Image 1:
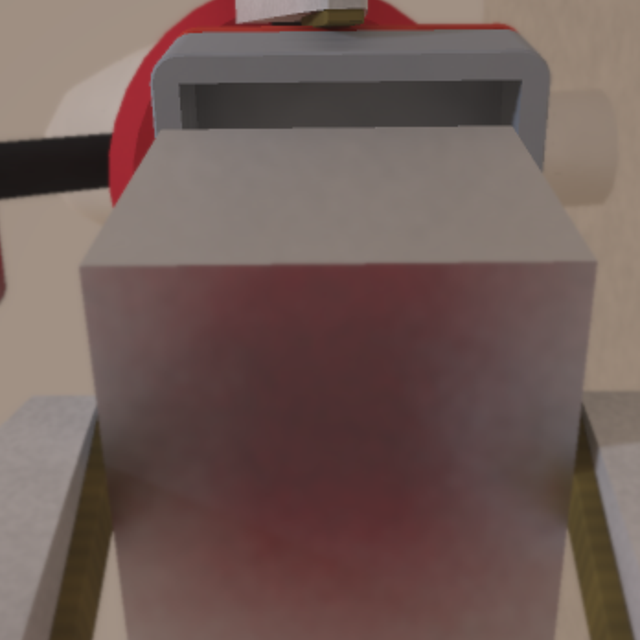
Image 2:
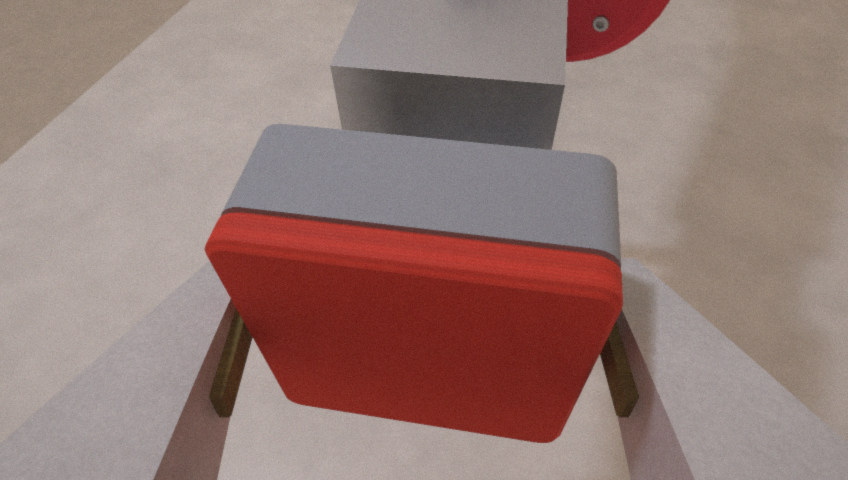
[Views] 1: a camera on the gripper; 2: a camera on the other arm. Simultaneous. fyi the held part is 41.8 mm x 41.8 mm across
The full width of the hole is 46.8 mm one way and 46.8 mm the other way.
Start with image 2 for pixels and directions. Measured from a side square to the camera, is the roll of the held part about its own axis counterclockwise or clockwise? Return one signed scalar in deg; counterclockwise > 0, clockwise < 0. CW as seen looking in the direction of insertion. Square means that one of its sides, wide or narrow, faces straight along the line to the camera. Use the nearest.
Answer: -8
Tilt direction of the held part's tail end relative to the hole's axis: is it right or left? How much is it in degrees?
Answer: 0°
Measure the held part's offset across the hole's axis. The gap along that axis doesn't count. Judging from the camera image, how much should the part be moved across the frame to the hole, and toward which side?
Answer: 1.5 mm toward the right
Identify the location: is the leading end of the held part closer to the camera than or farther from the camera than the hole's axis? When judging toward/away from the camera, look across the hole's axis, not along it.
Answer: Closer
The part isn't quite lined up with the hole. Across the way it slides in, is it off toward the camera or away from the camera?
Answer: toward
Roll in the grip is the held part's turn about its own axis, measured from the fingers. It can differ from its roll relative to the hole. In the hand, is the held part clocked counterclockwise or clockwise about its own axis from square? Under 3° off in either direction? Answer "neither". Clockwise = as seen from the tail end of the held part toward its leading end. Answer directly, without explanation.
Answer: neither
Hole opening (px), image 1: [350, 244]
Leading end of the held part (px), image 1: [337, 291]
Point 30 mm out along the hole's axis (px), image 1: [353, 329]
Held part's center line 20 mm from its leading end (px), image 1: [338, 359]
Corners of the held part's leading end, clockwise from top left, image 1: [160, 129], [512, 125], [490, 431], [186, 433]
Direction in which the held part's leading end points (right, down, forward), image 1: [0.00, -0.46, 0.89]
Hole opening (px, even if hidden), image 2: [434, 247]
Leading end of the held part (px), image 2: [444, 160]
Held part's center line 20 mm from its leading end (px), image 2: [457, 98]
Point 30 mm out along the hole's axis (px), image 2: [456, 138]
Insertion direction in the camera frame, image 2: [-0.17, 0.78, -0.60]
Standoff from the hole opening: 20.9 mm
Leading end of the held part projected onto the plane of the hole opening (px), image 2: [427, 240]
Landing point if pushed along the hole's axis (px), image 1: [337, 236]
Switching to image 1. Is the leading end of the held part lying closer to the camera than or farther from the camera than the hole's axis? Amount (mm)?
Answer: 1.3 mm closer
